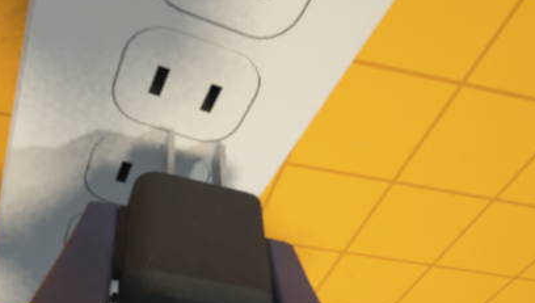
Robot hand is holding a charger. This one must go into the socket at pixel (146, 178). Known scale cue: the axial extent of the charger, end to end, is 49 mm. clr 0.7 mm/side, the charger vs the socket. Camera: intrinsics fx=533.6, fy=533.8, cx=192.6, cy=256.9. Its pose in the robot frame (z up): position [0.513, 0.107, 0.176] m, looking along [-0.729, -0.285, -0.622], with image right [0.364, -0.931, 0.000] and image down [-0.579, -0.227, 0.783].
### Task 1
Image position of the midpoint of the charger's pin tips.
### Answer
(193, 146)

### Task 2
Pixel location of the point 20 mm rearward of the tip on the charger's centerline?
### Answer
(193, 206)

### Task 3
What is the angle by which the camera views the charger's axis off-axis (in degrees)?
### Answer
40

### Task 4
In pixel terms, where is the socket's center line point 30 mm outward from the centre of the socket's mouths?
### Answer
(139, 267)

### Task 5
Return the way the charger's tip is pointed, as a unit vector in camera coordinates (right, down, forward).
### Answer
[0.00, -0.78, 0.62]

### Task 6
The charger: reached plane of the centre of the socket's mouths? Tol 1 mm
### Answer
no

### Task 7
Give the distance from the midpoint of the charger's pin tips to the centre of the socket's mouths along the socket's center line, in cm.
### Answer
0.34

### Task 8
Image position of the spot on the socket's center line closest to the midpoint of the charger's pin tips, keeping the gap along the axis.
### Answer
(146, 187)

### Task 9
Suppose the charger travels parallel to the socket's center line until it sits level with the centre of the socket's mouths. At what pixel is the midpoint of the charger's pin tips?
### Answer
(193, 138)

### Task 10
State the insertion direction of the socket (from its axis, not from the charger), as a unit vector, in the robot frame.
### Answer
[0.00, 0.00, -1.00]

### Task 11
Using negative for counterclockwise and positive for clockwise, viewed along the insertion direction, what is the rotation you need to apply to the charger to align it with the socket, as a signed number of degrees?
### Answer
+4°

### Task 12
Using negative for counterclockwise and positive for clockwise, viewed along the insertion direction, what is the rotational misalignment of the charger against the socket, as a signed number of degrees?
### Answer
-4°

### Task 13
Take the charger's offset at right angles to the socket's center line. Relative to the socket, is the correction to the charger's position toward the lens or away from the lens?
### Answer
Away from the lens

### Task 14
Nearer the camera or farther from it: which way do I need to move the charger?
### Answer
Farther from it.

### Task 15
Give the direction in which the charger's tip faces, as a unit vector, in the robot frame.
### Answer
[0.00, 0.00, -1.00]

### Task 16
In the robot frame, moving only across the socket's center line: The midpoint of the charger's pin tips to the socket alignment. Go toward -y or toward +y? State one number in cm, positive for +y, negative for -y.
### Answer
0.68

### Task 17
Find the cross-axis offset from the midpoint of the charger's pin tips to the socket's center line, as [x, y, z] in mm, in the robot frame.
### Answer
[-17.3, 6.8, 0.0]

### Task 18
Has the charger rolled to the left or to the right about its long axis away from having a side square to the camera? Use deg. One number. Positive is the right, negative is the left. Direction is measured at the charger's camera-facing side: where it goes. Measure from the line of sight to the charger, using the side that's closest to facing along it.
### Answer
18

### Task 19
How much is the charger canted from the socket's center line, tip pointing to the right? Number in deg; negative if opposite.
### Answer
0
